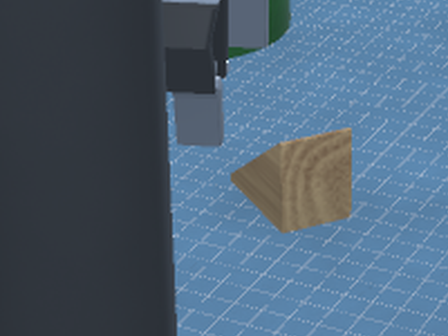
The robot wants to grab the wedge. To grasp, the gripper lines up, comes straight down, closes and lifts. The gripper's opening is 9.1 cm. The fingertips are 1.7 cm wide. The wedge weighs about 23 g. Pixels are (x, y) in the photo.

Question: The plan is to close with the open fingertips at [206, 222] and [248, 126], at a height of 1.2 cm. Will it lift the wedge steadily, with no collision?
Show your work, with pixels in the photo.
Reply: Way in: clear.
The fingers overlap it by 0.5 cm from their tips.
They meet a corner or a slope.
That's too steep for friction to hold.
Answer: No
